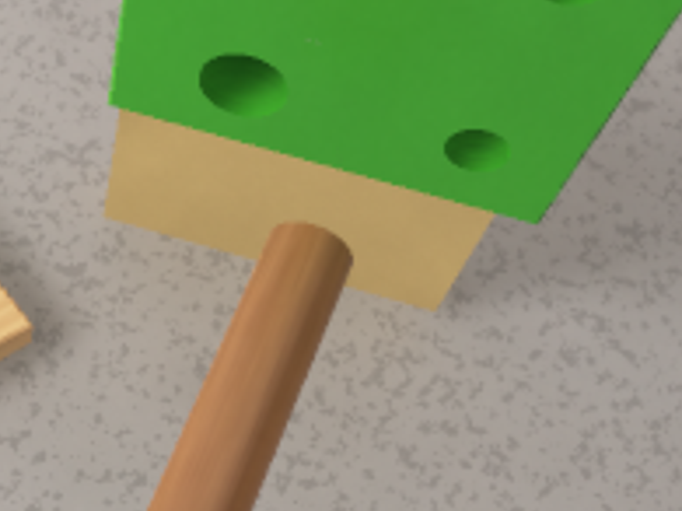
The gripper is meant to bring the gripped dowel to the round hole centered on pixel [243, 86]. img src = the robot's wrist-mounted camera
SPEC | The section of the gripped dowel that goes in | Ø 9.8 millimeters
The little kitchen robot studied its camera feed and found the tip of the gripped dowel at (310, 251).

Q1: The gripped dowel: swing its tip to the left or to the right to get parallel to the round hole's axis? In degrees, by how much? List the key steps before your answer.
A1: Tip at (310, 251)
30 mm back along its center line: (213, 478)
If it were straight, that would be at (246, 490)
The difference has a component of 35.2 px to the left
At about 9.88 px/mm, that's 35.2 / 9.88 = 3.6 mm
Its back end leans asin(3.6 / 30) = 7° that way, so its tip points to the right
Final answer: left, 7°

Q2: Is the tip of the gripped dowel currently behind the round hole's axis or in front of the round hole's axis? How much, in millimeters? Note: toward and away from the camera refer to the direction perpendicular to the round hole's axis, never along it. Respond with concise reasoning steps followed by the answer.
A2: Tip at (310, 251), round hole at (243, 86)
Gap along the axis ≈ 16.5 mm
Pushed straight in, it lands at (341, 134)
Its miss has a component of 21.9 px away from the viewer
Scale that way ≈ 5.81 px/mm
Offset = 21.9 / 5.81 = 3.8 mm
Final answer: behind, 3.8 mm
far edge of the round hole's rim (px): (236, 115)
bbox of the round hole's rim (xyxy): [198, 53, 287, 117]
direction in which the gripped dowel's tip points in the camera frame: [0.40, -0.83, 0.38]
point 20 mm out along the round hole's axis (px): (199, 229)
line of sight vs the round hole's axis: 50°
